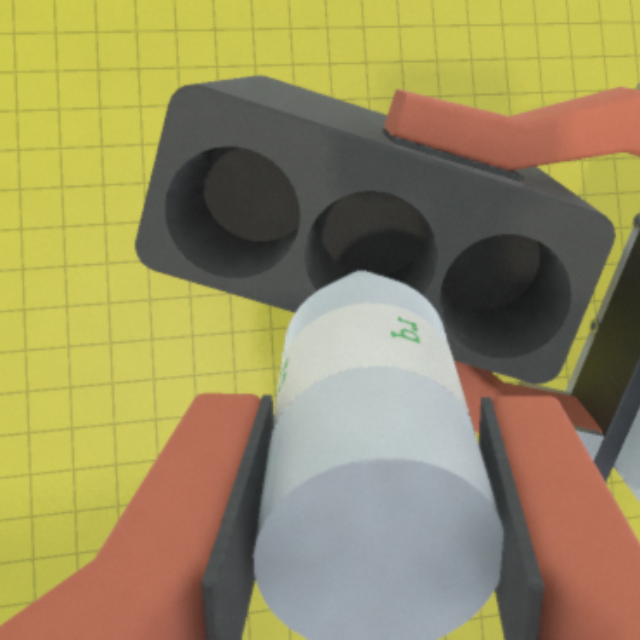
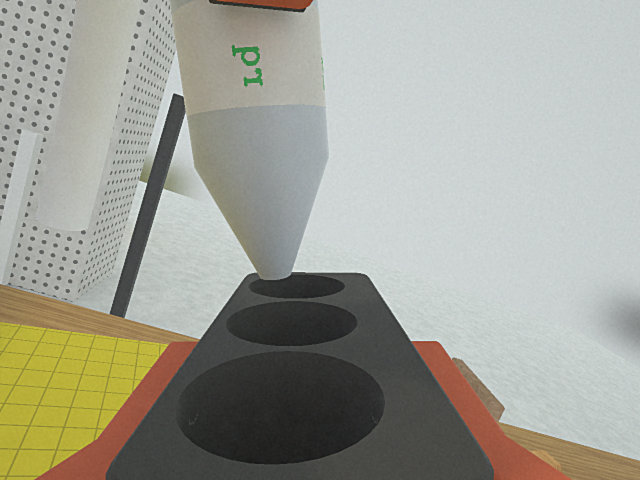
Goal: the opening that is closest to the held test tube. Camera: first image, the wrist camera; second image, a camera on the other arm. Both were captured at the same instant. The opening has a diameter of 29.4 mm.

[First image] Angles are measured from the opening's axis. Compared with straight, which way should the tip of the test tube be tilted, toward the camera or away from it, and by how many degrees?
Away from the camera, 6°

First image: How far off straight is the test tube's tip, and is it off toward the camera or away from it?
6°, toward the camera

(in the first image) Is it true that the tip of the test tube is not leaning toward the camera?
No

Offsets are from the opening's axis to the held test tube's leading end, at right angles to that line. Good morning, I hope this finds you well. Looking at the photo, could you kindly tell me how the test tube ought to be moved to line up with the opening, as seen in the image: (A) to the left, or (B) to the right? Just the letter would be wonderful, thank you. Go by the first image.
B

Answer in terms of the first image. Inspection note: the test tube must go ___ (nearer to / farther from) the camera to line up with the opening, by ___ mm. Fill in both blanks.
Nearer to, 3.6 mm

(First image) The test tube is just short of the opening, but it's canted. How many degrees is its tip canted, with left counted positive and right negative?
+4°
